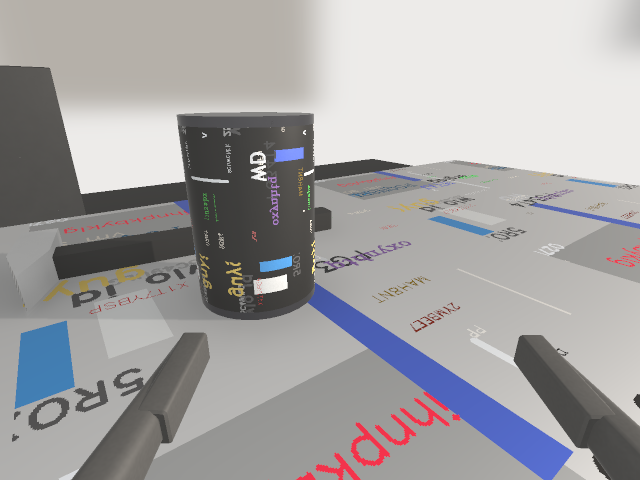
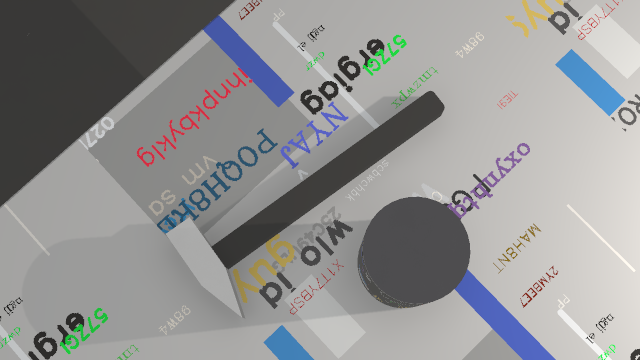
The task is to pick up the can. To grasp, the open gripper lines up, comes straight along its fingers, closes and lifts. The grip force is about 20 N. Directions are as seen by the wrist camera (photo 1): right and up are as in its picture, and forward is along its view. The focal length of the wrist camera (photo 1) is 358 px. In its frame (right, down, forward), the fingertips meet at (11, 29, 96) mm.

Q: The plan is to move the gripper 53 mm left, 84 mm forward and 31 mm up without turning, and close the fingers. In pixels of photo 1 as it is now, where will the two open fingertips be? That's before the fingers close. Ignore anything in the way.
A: (155, 235) and (319, 235)

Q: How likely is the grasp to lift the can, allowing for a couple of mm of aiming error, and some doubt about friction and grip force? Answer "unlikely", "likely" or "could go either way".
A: unlikely
